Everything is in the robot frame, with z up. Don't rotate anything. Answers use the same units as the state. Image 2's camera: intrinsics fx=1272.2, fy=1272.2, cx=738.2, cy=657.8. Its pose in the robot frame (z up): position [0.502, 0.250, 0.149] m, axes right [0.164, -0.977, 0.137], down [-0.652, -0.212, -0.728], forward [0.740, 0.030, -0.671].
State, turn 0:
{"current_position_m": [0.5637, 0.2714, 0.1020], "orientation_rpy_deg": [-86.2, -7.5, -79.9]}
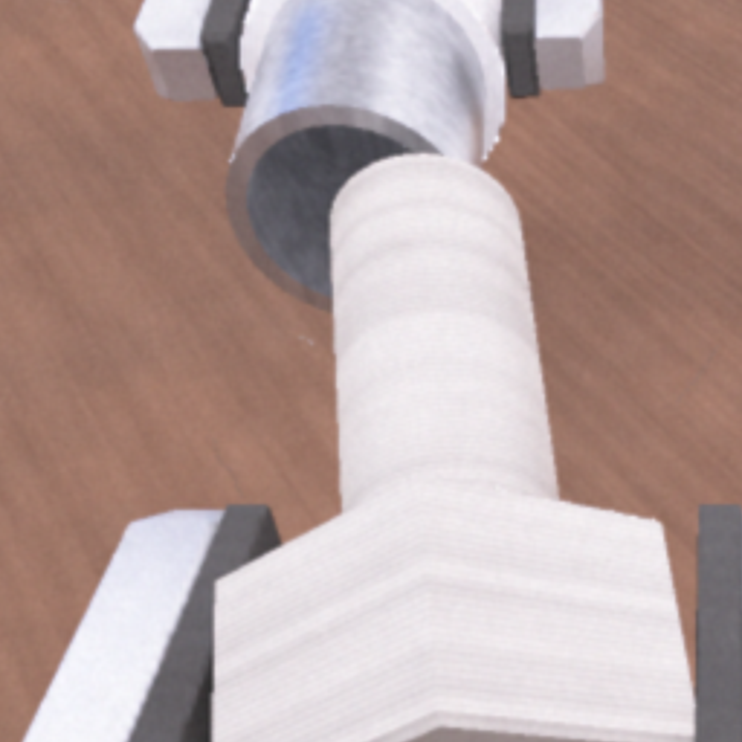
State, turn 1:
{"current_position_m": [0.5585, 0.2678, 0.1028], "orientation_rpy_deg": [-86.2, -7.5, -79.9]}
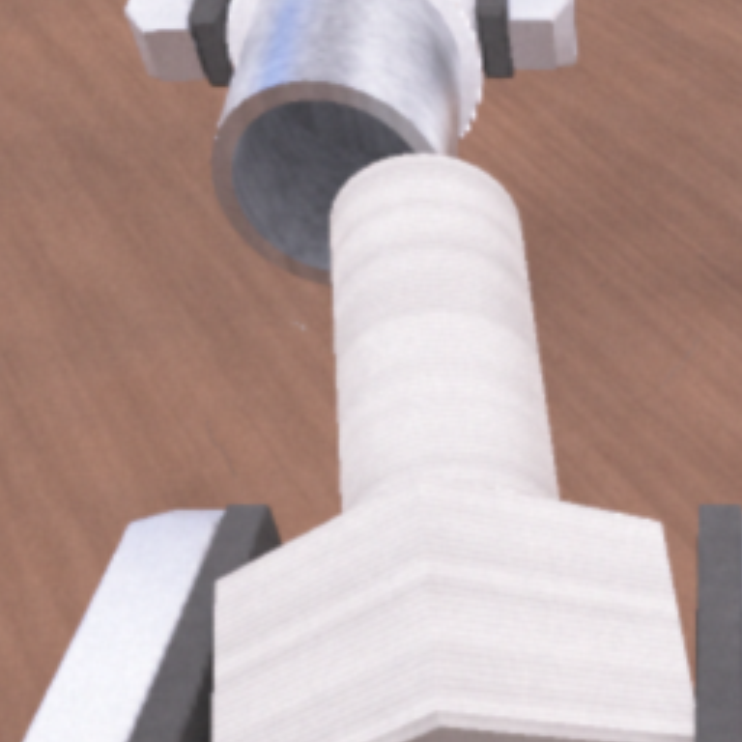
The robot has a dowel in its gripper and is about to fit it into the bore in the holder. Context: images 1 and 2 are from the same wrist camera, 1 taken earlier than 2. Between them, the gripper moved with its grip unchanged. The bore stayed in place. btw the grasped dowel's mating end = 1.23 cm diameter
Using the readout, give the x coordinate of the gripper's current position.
0.5585 m

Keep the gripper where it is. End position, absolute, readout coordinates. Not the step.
[0.5585, 0.2678, 0.1028]

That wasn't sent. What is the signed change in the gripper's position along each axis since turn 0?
[-0.0052, -0.0036, 0.0008]

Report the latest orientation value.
[-86.2, -7.5, -79.9]
